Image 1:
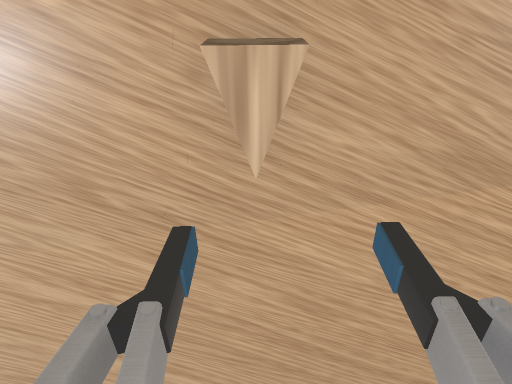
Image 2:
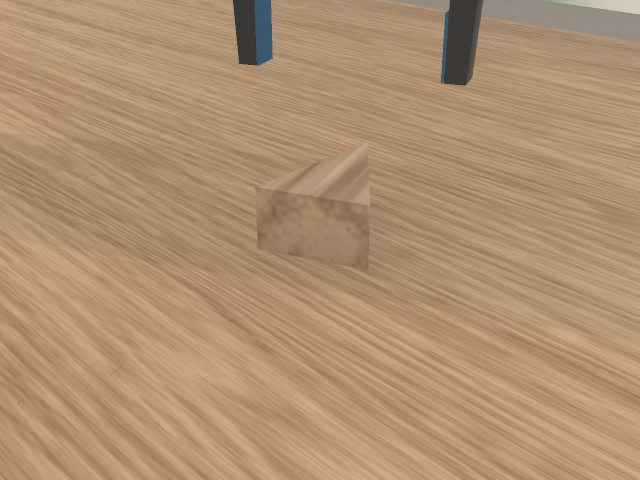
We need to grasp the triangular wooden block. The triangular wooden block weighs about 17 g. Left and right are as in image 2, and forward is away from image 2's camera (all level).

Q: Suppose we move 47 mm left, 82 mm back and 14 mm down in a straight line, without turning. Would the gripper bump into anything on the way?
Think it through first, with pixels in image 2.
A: Path of the gripper's tip: [352, 70] to [214, 180]
Height above the table: 48 mm to 34 mm
Nothing is in the way.
Answer: No
